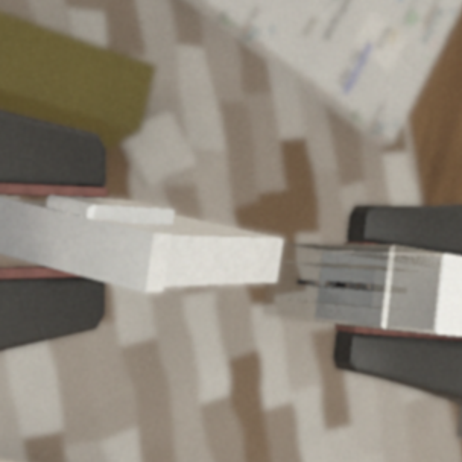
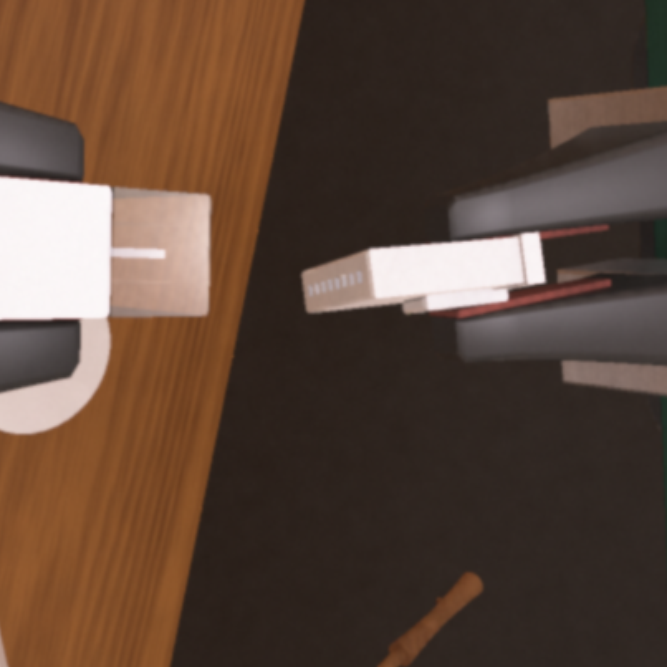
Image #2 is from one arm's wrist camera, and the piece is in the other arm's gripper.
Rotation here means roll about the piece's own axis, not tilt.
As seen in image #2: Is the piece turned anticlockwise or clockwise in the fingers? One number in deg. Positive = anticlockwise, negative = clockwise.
10

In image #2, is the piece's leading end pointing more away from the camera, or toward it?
toward

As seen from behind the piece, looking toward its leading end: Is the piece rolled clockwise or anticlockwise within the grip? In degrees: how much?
clockwise, 10 degrees

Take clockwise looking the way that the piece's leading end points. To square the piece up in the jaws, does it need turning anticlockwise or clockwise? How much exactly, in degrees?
anticlockwise, 10 degrees
